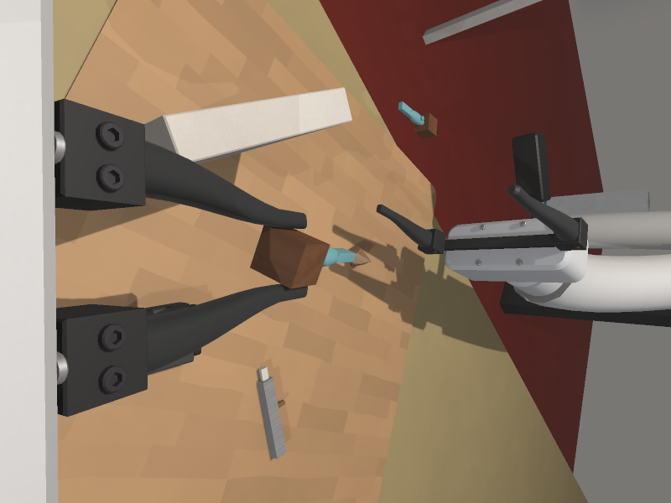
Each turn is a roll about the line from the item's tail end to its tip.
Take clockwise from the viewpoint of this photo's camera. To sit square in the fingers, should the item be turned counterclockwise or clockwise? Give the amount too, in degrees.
counterclockwise, 23°
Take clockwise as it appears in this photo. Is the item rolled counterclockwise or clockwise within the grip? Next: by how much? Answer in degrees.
clockwise, 23°
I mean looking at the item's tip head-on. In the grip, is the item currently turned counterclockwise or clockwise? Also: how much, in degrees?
counterclockwise, 23°
